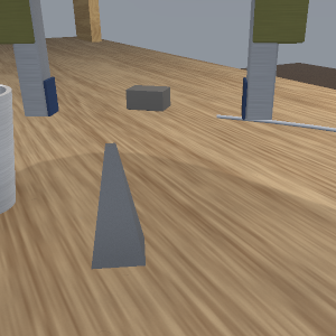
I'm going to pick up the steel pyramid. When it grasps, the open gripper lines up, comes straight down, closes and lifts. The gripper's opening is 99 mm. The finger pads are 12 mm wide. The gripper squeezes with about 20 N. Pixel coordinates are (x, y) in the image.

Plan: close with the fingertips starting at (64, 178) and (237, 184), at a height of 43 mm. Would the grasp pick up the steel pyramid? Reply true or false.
true
